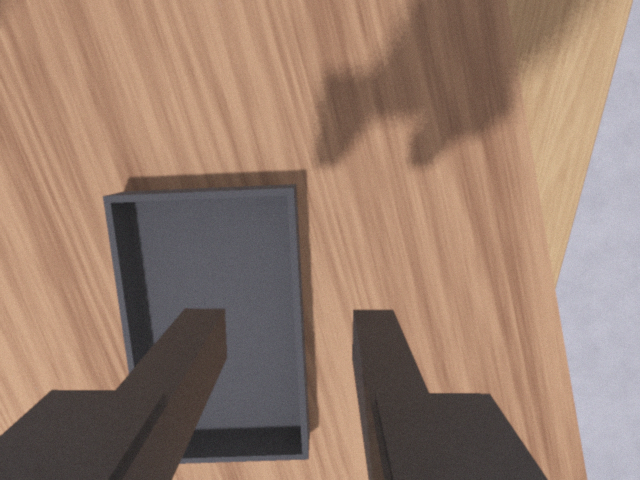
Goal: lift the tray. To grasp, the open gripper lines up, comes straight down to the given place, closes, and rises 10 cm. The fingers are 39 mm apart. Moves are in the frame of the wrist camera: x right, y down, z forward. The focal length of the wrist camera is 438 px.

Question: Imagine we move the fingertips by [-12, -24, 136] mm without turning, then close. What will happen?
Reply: It's held firmly, and lifts cleanly.

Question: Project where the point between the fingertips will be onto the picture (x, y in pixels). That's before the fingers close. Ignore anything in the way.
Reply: [285, 248]

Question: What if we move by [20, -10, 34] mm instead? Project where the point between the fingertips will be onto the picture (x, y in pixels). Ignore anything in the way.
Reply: [347, 287]

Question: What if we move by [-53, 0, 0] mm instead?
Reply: [117, 332]

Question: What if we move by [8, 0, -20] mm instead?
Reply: [313, 348]

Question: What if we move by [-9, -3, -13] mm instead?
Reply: [254, 330]
